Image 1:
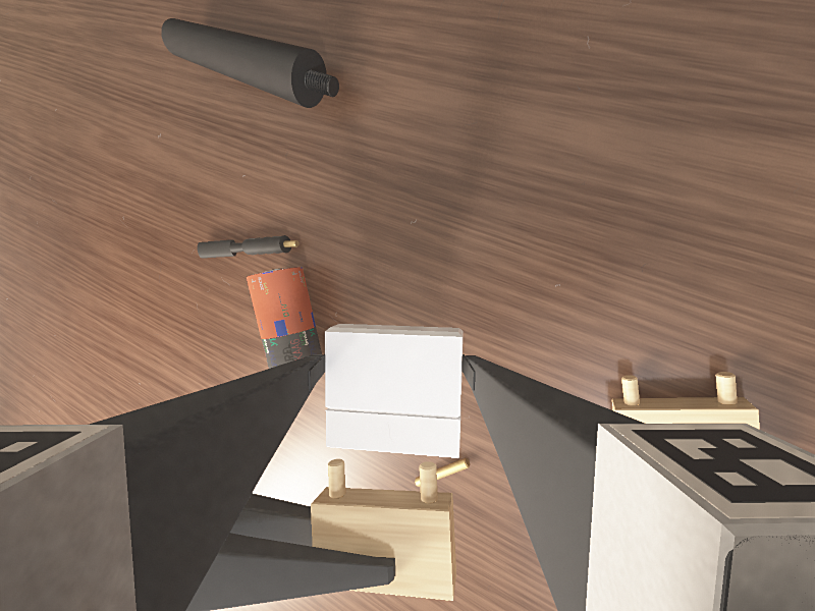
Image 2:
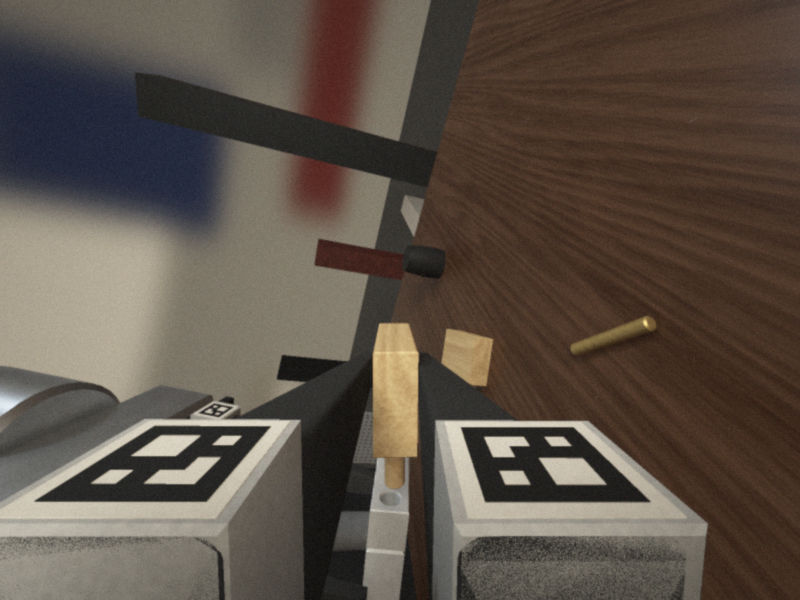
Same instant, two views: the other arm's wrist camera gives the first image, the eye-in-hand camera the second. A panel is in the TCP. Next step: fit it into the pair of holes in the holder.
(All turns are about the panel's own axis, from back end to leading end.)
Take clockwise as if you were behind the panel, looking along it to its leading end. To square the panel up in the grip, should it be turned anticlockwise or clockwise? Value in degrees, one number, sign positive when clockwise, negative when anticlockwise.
+3
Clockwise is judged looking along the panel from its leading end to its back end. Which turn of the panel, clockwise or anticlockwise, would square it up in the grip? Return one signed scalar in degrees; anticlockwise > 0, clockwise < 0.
+3
